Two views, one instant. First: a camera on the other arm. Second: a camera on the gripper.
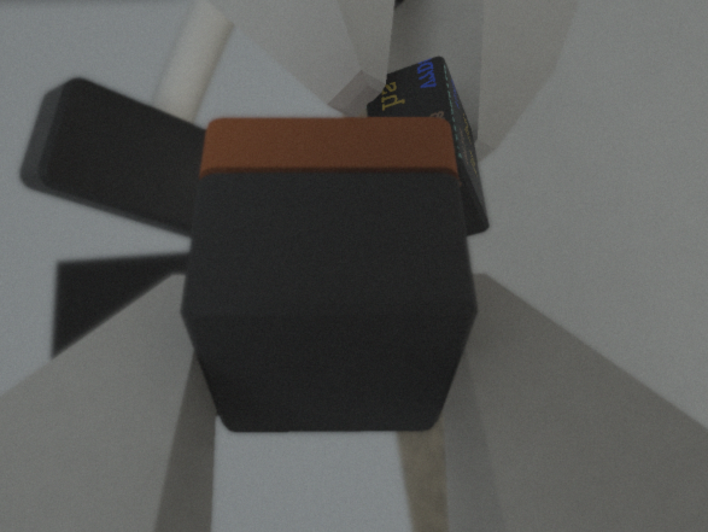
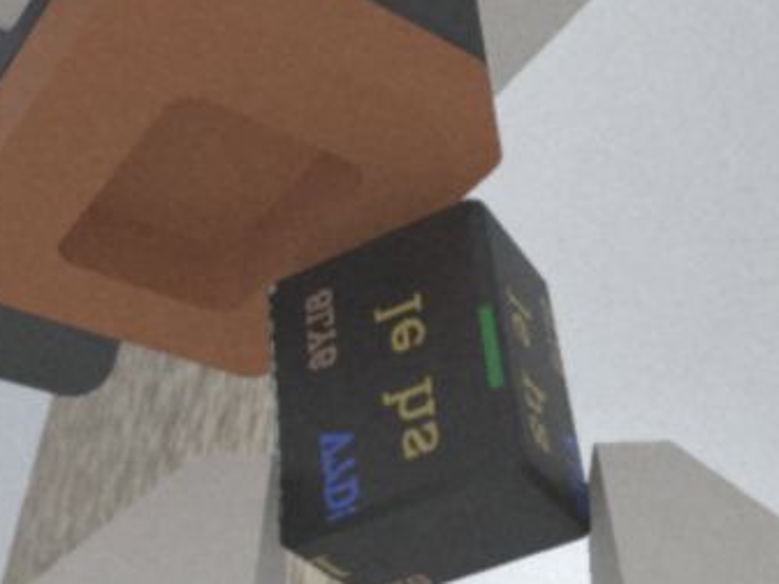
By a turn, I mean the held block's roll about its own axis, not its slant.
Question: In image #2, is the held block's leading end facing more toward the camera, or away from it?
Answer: away
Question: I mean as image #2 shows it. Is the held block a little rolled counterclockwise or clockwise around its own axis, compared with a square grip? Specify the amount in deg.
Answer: counterclockwise, 27.2°
